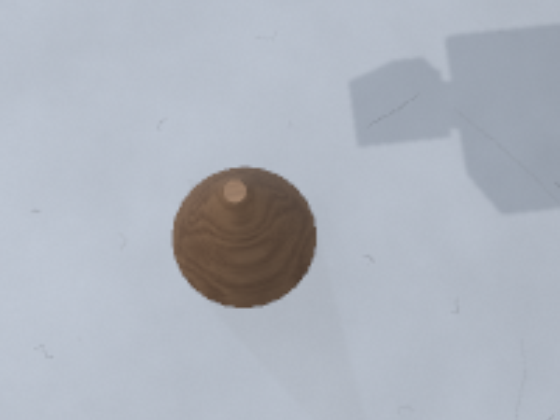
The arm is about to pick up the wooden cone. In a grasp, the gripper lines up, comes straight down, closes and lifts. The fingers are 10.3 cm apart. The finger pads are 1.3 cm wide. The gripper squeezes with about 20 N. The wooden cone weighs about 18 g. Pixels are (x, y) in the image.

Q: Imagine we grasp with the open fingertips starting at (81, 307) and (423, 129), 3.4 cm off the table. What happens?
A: It's held firmly, and lifts cleanly.
